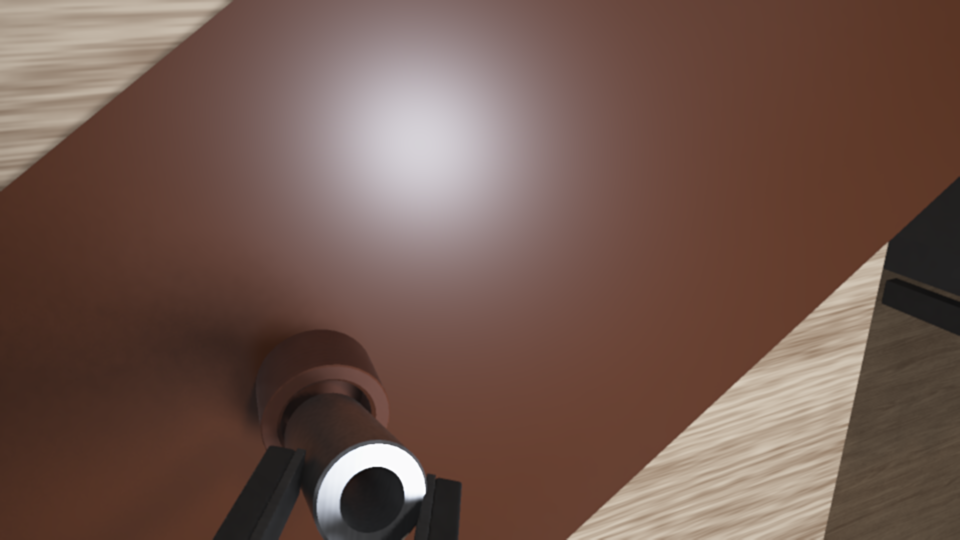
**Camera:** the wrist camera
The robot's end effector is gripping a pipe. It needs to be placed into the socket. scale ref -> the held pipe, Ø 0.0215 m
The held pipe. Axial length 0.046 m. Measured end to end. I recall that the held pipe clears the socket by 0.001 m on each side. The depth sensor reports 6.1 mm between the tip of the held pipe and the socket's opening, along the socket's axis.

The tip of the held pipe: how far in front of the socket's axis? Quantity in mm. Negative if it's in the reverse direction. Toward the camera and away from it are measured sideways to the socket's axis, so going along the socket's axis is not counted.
0.4
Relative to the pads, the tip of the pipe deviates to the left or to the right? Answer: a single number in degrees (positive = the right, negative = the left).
-20
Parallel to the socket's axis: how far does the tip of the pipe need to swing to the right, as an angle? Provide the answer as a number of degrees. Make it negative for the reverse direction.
6
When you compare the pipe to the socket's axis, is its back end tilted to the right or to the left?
Right
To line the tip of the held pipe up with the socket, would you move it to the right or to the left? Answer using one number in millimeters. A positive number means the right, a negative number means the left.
0.7
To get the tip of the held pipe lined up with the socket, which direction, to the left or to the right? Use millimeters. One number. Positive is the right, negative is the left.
0.7
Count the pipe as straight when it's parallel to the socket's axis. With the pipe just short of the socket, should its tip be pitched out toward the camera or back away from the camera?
Out toward the camera
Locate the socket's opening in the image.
(328, 422)
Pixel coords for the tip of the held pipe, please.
(328, 435)
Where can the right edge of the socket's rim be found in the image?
(371, 407)
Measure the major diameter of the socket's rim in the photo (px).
94
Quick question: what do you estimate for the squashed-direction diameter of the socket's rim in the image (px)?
74
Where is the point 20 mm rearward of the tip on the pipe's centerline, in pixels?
(344, 458)
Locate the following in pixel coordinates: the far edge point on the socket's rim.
(337, 457)
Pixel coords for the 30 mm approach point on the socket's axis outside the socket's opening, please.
(349, 497)
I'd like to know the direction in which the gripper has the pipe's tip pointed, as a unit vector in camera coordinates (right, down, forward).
[-0.40, -0.01, 0.92]
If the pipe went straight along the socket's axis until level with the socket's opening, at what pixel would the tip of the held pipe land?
(324, 422)
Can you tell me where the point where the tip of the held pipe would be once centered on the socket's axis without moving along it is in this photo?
(331, 435)
